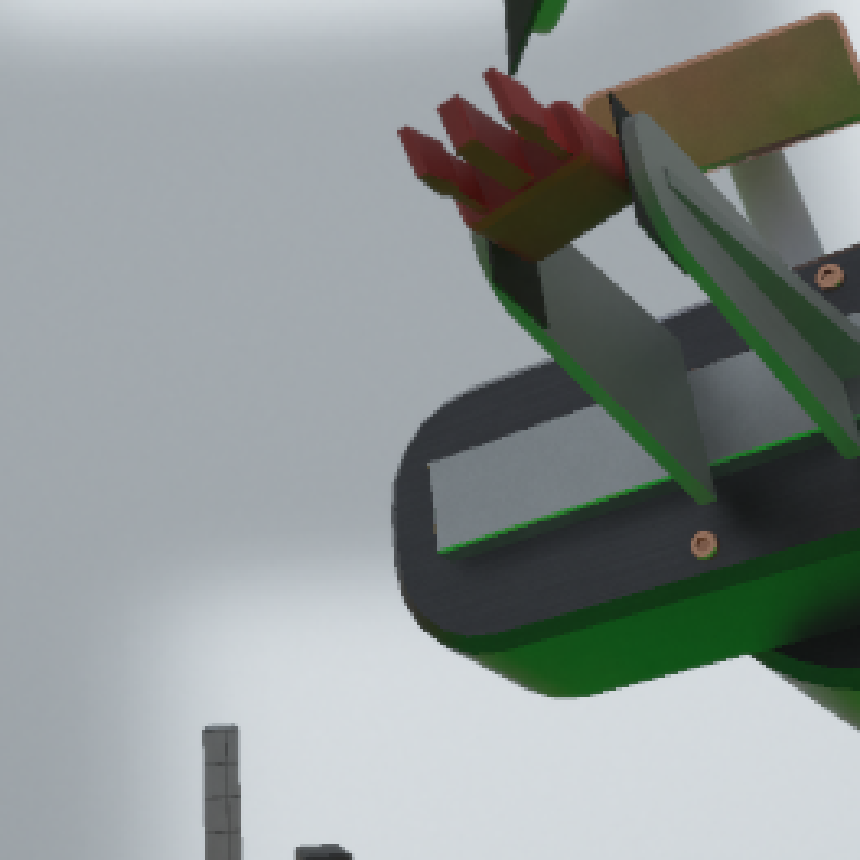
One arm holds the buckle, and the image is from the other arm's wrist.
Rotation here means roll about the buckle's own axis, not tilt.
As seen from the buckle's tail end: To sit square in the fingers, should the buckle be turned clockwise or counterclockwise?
counterclockwise
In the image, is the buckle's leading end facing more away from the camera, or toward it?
toward
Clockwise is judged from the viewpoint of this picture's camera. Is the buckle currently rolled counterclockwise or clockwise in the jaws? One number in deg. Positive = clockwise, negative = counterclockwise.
-10
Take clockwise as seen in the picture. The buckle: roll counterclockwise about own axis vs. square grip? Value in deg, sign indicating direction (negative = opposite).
10
